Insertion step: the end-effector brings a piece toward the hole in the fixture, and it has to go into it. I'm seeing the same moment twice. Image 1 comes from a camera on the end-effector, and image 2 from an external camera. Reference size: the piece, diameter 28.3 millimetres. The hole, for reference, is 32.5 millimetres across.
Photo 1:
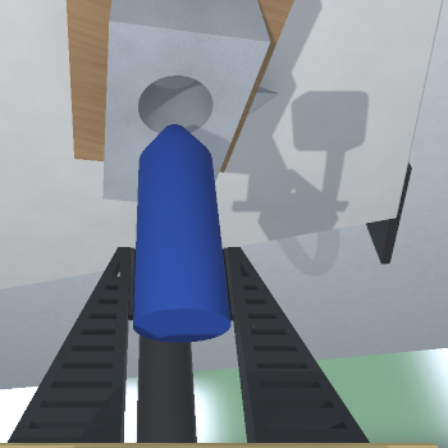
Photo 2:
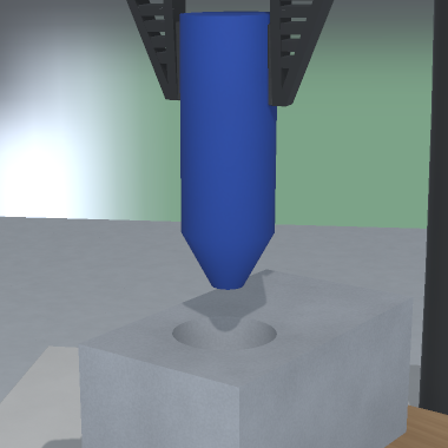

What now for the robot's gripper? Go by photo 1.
It's lined up and straight, so slide it straight in.
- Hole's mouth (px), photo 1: (175, 108)
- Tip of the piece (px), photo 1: (174, 133)
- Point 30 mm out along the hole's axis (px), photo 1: (177, 158)
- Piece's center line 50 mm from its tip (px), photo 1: (178, 236)
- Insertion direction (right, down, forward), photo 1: [0.00, -0.81, 0.59]
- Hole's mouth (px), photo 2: (224, 332)
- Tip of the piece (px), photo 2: (227, 285)
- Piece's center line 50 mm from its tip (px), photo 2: (228, 122)
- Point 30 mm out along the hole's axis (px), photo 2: (224, 239)
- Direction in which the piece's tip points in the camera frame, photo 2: [0.01, 0.96, 0.28]
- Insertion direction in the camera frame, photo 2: [0.02, 0.96, 0.28]
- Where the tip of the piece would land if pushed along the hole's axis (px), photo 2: (227, 332)
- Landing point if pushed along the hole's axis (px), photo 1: (173, 108)
